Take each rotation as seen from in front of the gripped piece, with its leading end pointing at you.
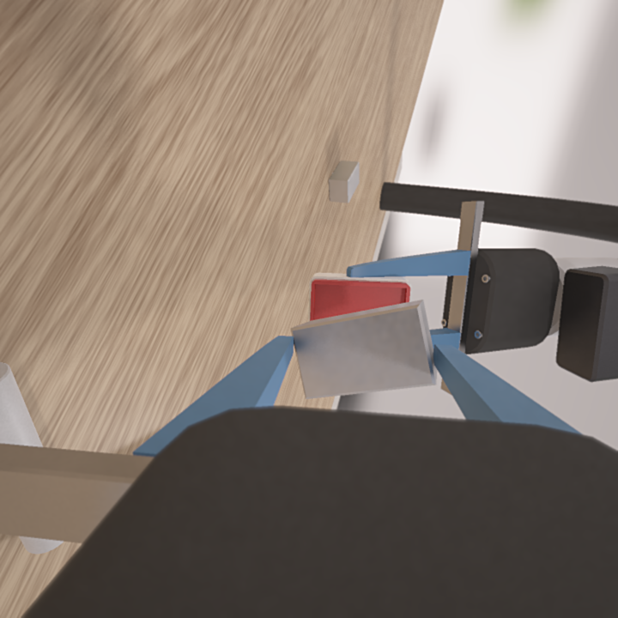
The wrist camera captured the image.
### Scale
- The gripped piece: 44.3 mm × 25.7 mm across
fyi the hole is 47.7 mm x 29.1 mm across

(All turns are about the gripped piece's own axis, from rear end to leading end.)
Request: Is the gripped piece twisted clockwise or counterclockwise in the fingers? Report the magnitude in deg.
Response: clockwise, 15 degrees
